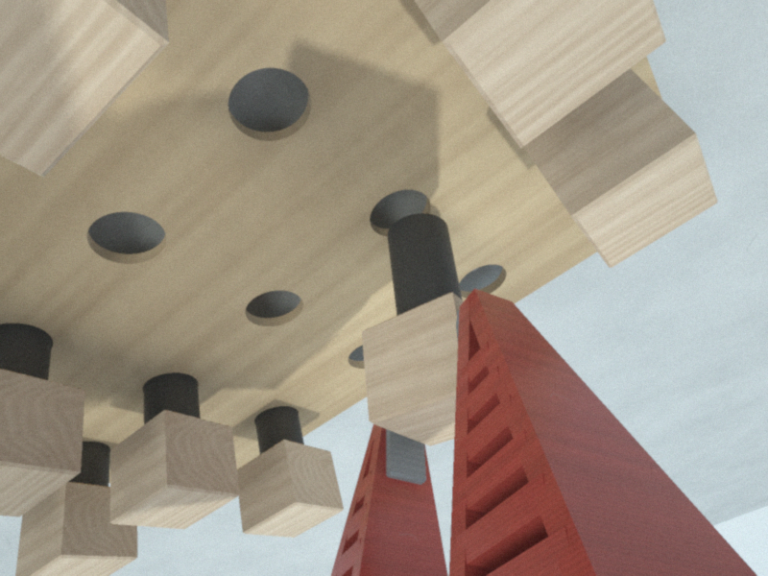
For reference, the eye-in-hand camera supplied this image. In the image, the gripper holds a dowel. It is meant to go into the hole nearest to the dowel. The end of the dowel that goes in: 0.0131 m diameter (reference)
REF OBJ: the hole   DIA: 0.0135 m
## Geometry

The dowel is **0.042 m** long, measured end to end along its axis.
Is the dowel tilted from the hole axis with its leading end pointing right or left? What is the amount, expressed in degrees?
Right, 11 degrees
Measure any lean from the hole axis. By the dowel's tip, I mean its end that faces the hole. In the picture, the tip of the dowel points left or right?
right
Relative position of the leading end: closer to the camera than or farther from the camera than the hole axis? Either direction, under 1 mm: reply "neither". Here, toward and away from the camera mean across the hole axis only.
Farther
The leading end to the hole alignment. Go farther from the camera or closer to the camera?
Closer
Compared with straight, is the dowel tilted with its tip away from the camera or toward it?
It's tilted with its tip toward the camera.
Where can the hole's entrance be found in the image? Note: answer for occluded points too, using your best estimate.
[400, 214]
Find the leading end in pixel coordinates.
[417, 233]
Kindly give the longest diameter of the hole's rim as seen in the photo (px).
64 px
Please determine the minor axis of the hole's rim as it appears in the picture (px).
44 px
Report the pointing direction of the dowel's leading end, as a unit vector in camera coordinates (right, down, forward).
[-0.09, -0.83, 0.55]
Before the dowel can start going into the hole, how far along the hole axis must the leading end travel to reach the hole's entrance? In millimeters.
3 mm
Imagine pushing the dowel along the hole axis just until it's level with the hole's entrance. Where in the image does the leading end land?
[413, 222]
